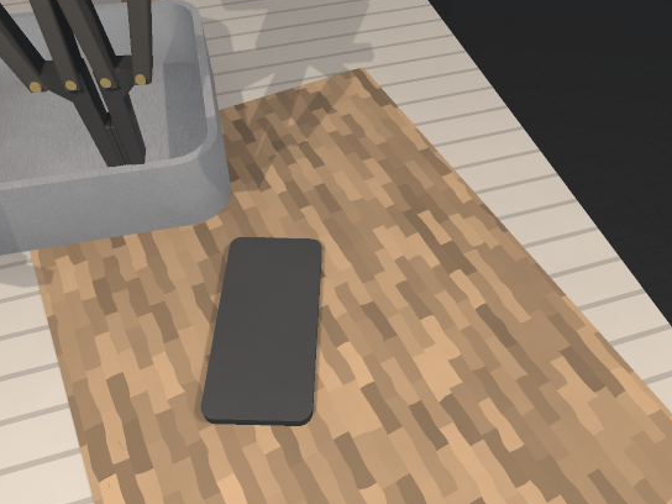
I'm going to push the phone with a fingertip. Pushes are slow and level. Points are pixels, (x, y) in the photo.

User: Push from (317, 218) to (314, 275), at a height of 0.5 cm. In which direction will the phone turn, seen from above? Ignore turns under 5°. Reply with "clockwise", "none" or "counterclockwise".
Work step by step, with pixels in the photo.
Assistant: In the photo, it goes mostly down.
The center of mass is at (267, 322).
The push's line passes right of the center of mass.
Pushing down, right of the center of mass, turns it clockwise.
Answer: clockwise
